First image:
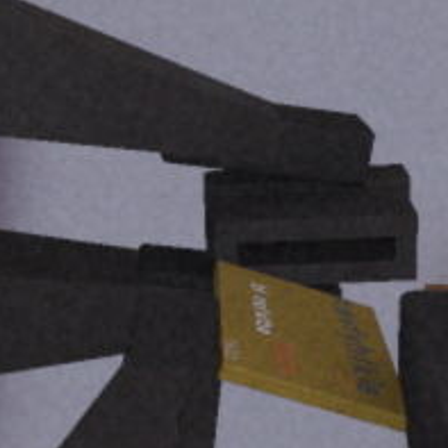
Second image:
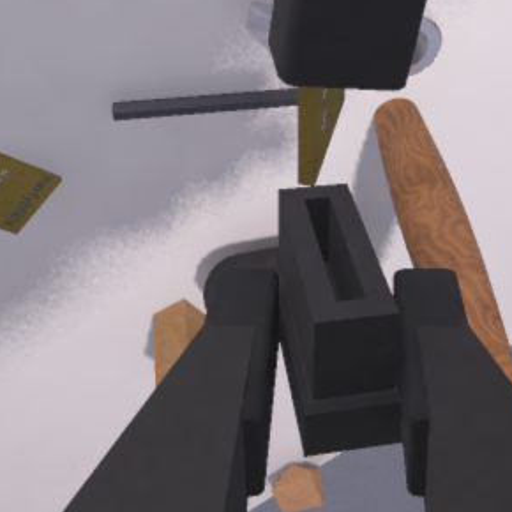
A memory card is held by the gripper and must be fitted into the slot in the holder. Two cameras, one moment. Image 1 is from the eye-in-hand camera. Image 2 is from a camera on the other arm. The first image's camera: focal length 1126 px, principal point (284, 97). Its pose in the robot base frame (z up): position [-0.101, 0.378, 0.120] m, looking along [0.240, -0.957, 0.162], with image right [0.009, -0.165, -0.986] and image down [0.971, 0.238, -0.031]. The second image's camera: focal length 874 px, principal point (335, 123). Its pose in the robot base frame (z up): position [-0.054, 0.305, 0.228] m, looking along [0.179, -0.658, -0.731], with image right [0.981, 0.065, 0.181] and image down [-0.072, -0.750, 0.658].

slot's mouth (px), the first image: (316, 251)
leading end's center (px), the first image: (293, 290)
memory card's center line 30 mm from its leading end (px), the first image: (314, 391)
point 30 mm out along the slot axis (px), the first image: (339, 332)
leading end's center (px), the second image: (323, 139)
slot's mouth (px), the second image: (332, 244)
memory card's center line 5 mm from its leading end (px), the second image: (324, 105)
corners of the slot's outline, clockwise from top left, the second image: (303, 199), (329, 196), (366, 298), (336, 301)
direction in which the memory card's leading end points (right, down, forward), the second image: [-0.02, 0.89, 0.46]
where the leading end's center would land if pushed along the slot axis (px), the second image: (321, 268)
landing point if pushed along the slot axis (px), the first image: (283, 237)
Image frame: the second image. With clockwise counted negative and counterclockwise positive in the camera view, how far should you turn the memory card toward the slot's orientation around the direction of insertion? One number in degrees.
+21°
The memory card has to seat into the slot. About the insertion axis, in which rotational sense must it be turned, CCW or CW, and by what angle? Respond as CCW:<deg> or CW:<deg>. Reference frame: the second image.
CCW:21
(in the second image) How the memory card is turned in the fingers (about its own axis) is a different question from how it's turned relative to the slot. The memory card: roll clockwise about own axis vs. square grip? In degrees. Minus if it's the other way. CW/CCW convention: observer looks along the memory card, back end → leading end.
21
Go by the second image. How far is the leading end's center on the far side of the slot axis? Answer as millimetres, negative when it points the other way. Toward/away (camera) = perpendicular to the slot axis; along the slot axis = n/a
-6.0
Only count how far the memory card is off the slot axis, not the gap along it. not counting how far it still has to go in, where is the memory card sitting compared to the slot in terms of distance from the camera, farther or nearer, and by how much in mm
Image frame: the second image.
nearer, 6.0 mm
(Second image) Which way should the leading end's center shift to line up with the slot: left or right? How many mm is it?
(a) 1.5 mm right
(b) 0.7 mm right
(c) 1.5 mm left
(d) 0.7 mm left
a
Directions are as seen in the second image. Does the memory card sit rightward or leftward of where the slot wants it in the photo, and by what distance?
Leftward, 1.5 mm
